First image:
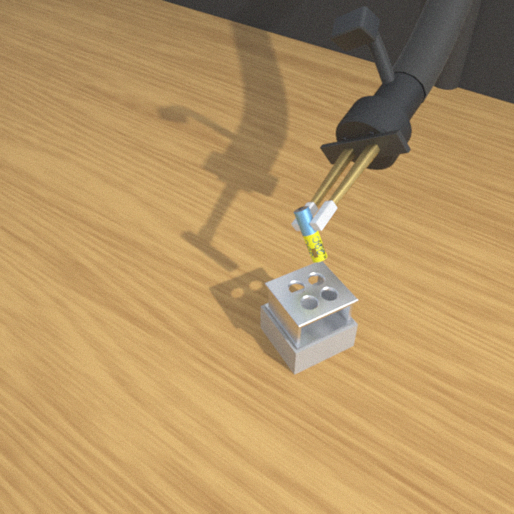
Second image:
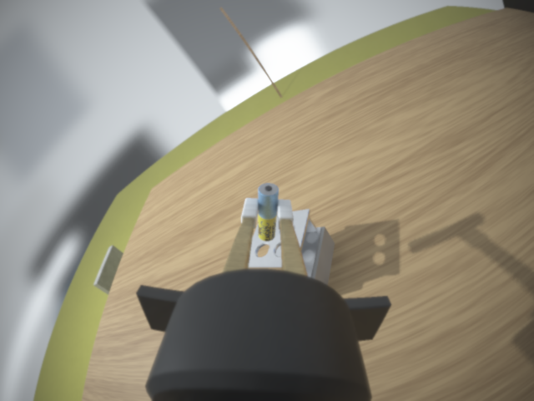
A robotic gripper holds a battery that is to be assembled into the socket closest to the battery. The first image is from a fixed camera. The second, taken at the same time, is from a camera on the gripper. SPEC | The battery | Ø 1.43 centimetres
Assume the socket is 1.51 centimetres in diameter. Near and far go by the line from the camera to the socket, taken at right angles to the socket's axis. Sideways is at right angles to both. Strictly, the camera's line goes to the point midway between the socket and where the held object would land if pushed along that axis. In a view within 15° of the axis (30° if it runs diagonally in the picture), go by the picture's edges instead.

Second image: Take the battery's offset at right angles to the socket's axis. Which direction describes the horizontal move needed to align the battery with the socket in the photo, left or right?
Right
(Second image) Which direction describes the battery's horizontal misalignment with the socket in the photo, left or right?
Left
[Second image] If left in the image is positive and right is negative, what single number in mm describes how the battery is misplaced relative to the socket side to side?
+1.5 mm
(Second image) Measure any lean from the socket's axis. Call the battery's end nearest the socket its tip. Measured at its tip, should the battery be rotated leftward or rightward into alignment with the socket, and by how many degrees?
Rightward, 26°
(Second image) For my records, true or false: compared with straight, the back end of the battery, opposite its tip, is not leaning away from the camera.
True
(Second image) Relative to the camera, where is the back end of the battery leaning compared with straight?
Toward the camera
